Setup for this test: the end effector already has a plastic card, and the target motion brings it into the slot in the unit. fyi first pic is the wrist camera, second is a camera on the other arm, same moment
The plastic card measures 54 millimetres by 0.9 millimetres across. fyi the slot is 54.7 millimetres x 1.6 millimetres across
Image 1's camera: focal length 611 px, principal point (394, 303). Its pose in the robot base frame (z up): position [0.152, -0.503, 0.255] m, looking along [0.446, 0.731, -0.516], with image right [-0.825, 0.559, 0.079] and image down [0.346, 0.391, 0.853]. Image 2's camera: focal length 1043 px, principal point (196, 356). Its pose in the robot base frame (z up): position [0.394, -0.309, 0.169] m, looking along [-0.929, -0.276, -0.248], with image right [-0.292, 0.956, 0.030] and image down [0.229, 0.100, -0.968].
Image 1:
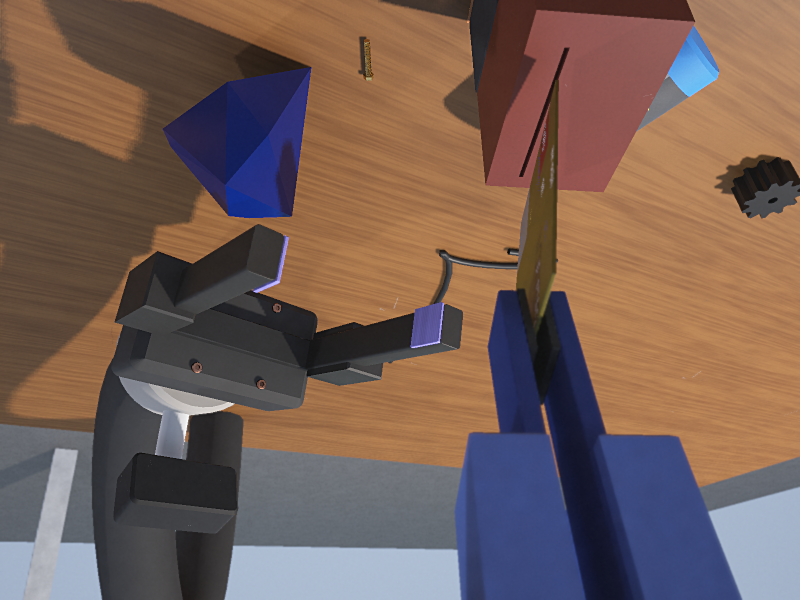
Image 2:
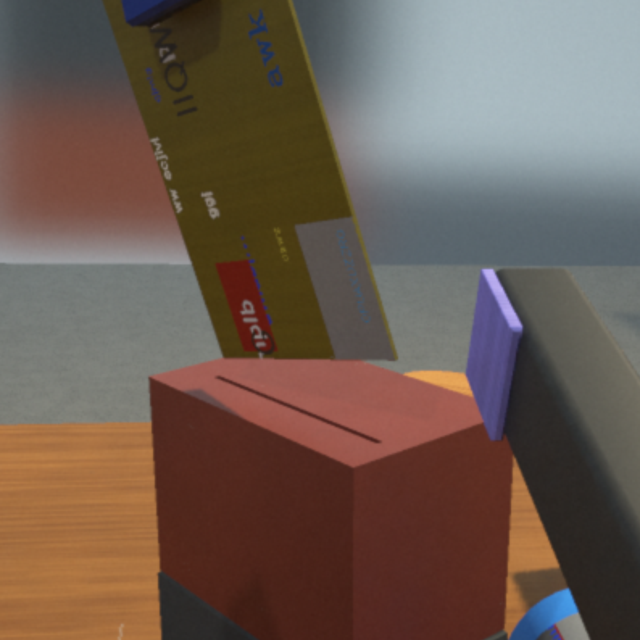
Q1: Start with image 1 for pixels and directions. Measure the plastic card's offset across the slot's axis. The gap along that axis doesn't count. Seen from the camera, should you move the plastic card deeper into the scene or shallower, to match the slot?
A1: Shallower
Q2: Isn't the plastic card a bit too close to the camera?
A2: No
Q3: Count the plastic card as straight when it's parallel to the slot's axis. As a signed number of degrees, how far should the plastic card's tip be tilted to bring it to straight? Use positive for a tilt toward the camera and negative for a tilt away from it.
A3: +15°
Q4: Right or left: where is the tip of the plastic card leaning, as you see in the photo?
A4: right
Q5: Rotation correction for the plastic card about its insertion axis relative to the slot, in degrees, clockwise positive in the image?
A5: +3
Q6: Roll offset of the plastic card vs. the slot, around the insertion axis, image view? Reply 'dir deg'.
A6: ccw 3
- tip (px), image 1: (538, 158)
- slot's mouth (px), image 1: (541, 119)
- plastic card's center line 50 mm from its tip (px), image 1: (532, 257)
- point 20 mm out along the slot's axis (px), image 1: (548, 163)
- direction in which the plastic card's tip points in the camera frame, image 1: [0.19, -0.70, 0.68]
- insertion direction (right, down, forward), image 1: [0.01, -0.85, 0.52]
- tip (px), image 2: (302, 359)
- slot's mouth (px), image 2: (290, 406)
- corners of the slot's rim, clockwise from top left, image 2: (215, 377), (221, 376), (380, 440), (374, 442)
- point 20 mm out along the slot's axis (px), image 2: (288, 316)
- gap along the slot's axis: 12.2 mm
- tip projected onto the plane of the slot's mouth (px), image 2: (303, 414)
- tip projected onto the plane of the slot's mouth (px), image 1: (534, 131)
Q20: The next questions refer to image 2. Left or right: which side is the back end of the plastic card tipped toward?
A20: Left
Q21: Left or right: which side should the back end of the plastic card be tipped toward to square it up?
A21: Right
